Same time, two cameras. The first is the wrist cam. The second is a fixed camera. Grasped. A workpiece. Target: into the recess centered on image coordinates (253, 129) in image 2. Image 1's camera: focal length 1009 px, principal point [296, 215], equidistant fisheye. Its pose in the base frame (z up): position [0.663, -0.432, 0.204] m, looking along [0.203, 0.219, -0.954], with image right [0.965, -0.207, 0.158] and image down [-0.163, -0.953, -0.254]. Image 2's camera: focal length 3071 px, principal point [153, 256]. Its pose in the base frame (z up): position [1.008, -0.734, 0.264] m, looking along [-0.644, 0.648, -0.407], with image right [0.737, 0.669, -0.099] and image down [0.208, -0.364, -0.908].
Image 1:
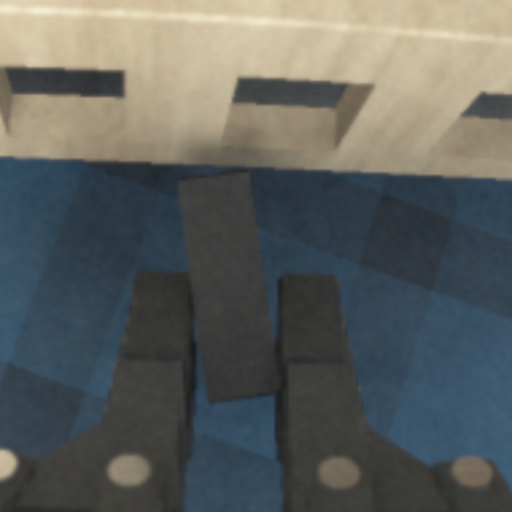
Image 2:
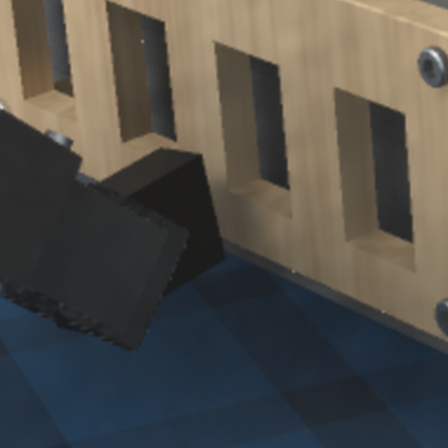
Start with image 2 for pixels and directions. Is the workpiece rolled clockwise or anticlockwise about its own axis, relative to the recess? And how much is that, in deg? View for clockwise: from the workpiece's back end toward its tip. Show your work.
Across its tip, its midline runs from [183, 151] to [206, 252]
Matched to the recess, that would run from [187, 152] to [202, 251]
So it's rolled about 6° anticlockwise
Answer: 6° anticlockwise
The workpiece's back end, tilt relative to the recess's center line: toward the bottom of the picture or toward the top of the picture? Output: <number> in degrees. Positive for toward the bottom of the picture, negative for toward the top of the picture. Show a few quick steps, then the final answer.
Tip at [195, 202]
10 mm back along its center line: [153, 226]
If it were straight, that would be at [146, 220]
The difference has a component of 7.8 px toward the bottom of the picture
At about 6.09 px/mm, that's 7.8 / 6.09 = 1.3 mm
Its back end leans asin(1.3 / 10) = 7° that way, so its tip points toward the top of the picture
Answer: 7
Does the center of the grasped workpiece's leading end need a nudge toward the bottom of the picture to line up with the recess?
No
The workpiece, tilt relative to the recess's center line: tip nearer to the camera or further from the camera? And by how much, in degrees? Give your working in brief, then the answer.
Tip at [195, 202]
10 mm back along its center line: [153, 226]
If it were straight, that would be at [146, 220]
The difference has a component of 3.4 px nearer to the camera
At about 3.05 px/mm, that's 3.4 / 3.05 = 1.1 mm
Its back end leans asin(1.1 / 10) = 6° that way, so its tip points further from the camera
Answer: 6° further
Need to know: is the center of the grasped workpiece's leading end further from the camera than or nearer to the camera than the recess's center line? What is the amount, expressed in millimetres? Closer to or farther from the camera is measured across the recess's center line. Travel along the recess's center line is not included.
14.5 mm further
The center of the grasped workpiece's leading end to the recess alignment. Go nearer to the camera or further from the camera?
Nearer
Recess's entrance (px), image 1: [291, 117]
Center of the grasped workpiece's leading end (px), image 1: [213, 187]
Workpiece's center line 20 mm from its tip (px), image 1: [232, 323]
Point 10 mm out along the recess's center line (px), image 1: [291, 187]
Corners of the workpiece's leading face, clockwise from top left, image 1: [180, 178], [245, 169], [243, 196], [185, 203]
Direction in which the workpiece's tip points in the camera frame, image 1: [-0.15, -0.97, 0.17]
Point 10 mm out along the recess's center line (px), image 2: [204, 147]
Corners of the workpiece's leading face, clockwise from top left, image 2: [164, 148], [202, 154], [225, 255], [187, 248]
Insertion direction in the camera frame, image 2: [0.81, -0.31, 0.50]
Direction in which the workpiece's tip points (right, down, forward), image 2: [0.70, -0.41, 0.59]
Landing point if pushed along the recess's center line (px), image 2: [225, 190]
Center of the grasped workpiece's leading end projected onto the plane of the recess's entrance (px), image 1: [214, 145]
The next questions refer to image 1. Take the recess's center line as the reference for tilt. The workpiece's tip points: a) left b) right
a
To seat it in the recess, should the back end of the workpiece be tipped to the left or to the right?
left
